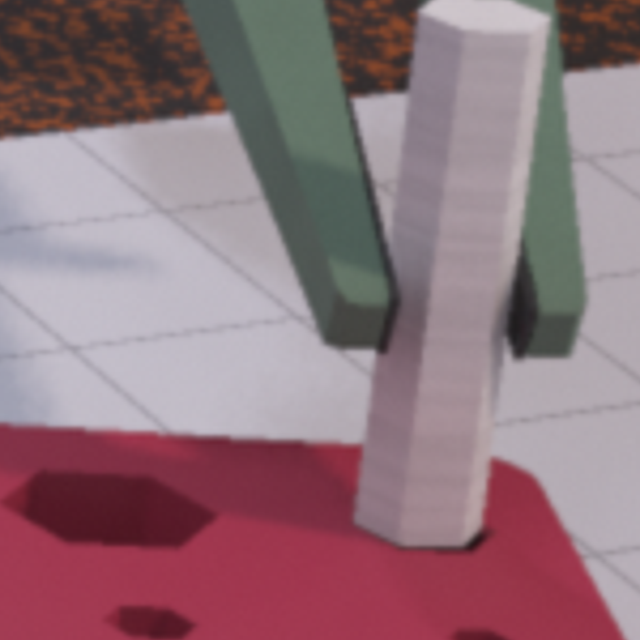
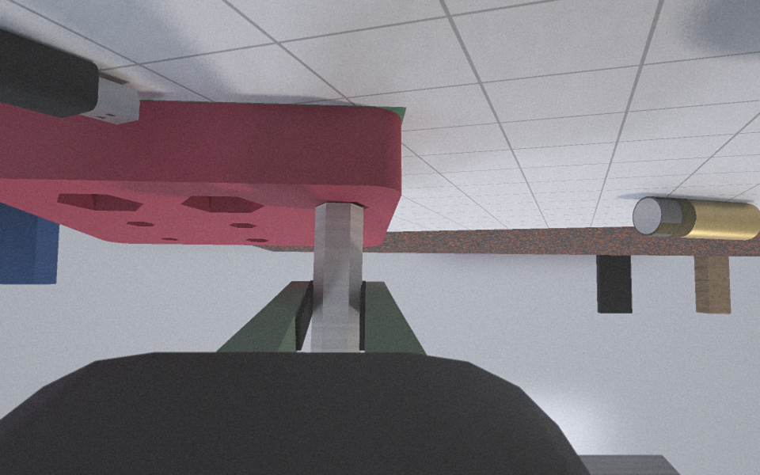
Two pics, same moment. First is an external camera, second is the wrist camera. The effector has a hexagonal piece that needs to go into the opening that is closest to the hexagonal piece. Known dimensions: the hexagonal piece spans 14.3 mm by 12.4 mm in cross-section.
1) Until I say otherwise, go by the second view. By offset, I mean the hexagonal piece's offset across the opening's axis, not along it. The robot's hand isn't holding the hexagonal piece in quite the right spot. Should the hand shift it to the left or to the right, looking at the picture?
It should shift it to the right.
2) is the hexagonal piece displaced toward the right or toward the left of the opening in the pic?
toward the left
